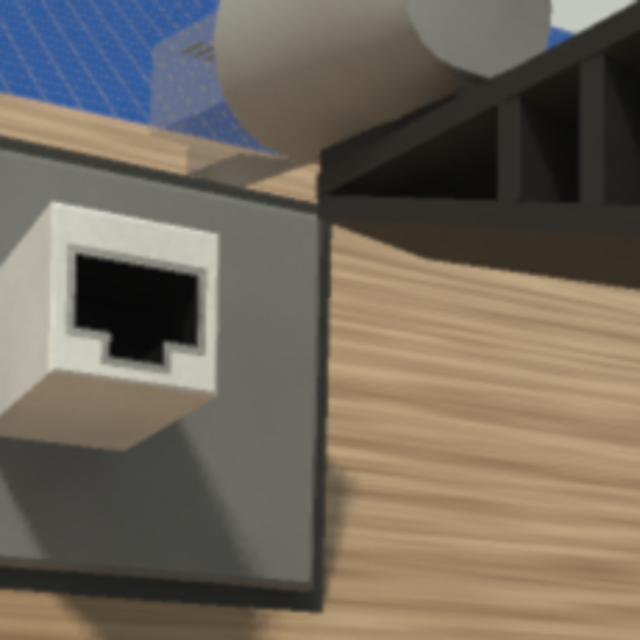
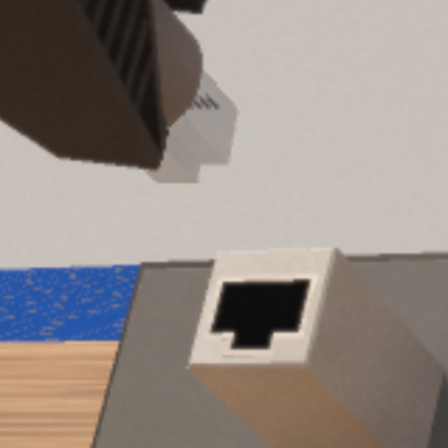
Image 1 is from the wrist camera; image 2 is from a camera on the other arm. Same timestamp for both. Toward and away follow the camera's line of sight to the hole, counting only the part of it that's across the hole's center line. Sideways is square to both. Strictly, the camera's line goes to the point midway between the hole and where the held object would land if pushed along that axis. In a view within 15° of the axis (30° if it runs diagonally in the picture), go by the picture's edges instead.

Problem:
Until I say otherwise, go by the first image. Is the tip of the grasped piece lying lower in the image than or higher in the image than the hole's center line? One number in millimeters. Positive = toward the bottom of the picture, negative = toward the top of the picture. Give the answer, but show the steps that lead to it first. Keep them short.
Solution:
Tip at [216, 110], hole at [137, 301]
Gap along the axis ≈ 22.2 mm
Pushed straight in, it lands at [135, 197]
Its miss has a component of 103.6 px toward the top of the picture
Scale that way ≈ 10.89 px/mm
Offset = 103.6 / 10.89 = 9.5 mm
=> -9.5

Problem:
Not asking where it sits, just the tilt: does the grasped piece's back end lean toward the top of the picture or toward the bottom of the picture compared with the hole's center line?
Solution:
Down

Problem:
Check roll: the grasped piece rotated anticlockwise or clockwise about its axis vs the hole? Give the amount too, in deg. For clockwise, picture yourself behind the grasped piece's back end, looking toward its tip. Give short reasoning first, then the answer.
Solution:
Across its tip, its midline runs from [213, 167] to [220, 52]
Matched to the hole, that would run from [212, 167] to [220, 52]
So it's rolled about 1° anticlockwise
=> 1 degree anticlockwise

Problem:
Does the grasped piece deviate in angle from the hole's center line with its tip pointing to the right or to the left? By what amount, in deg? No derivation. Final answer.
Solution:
7 degrees left
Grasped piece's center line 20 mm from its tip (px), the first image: [348, 51]
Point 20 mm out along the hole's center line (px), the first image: [210, 238]
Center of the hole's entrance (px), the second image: [260, 306]
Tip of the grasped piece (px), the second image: [186, 137]
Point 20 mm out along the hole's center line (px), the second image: [179, 222]
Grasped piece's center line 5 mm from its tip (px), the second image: [169, 119]
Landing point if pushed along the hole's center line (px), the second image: [275, 234]

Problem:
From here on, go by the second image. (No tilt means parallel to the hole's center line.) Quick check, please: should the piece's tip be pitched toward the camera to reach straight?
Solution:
Yes

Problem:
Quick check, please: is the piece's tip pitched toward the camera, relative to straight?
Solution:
No

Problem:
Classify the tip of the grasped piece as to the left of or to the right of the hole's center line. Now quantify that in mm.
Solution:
6.9 mm right

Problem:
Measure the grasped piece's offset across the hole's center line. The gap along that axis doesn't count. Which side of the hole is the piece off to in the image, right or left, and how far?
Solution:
Right, 6.9 mm
